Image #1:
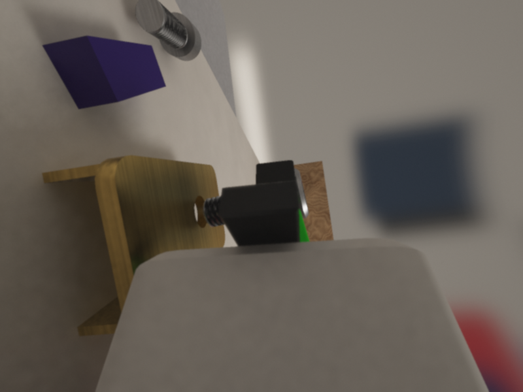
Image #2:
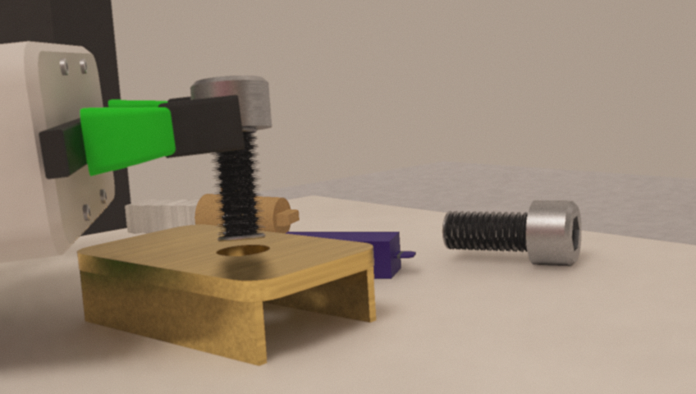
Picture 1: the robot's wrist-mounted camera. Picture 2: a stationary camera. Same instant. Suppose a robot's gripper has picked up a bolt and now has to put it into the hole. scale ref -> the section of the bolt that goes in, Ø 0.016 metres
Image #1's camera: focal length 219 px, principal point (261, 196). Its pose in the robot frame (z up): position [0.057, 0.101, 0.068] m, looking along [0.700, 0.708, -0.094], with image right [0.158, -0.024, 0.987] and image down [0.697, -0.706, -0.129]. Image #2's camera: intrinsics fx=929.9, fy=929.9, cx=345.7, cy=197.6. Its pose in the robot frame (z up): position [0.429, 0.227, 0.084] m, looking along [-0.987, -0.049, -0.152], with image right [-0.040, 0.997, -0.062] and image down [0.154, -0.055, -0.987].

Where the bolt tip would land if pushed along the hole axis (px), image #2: (242, 251)
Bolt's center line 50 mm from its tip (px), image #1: (302, 192)
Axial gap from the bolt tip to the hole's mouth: 3.9 mm
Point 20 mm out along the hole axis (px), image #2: (238, 188)

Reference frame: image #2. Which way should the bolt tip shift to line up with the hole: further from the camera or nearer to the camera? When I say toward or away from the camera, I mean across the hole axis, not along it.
Further

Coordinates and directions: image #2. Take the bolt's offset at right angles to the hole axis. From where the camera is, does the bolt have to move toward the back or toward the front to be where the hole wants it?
back
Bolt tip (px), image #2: (241, 239)

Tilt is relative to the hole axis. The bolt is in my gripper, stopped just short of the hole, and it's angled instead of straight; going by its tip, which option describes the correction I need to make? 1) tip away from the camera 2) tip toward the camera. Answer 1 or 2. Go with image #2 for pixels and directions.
1

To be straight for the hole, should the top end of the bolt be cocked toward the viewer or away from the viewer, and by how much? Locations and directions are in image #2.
Toward the viewer, 8.6°
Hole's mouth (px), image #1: (201, 211)
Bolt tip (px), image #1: (209, 212)
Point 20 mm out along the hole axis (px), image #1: (238, 207)
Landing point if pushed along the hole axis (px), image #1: (202, 213)
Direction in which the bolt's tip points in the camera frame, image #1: [-0.95, 0.21, 0.21]
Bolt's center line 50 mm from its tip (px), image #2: (229, 82)
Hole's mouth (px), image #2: (243, 250)

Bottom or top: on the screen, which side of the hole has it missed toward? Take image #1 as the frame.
bottom

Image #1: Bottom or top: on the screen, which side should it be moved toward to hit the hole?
top
